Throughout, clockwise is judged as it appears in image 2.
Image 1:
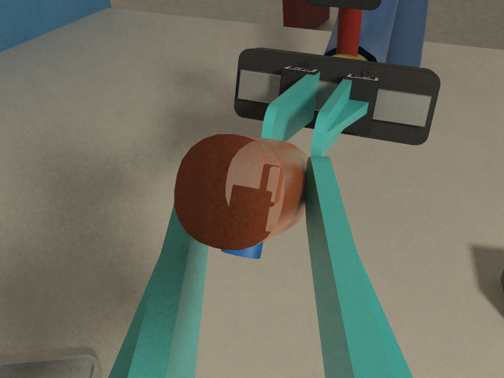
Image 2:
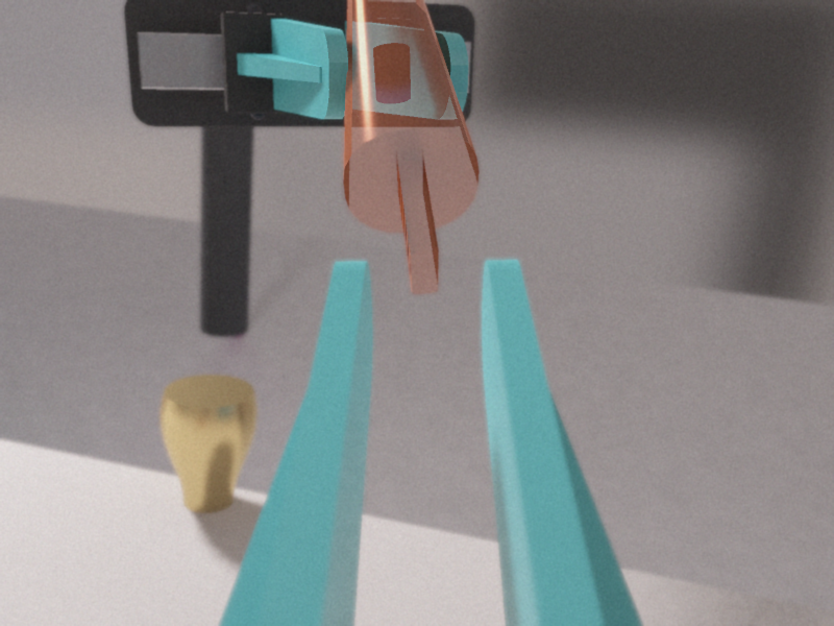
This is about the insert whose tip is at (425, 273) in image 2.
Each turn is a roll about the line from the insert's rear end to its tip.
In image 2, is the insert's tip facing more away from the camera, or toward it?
toward

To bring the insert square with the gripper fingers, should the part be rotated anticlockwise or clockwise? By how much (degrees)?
clockwise, 11 degrees

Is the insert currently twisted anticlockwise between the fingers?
yes
